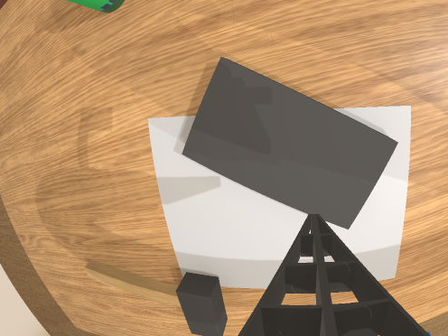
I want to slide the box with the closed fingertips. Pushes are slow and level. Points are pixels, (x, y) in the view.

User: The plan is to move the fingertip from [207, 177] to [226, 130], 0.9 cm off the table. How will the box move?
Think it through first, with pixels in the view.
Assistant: In the view, it goes mostly up.
The center of mass is at [288, 146].
The push's line passes left of the center of mass.
Pushing up, left of the center of mass, turns it clockwise.
Answer: It slides, and turns clockwise by about 20° (seen from above).
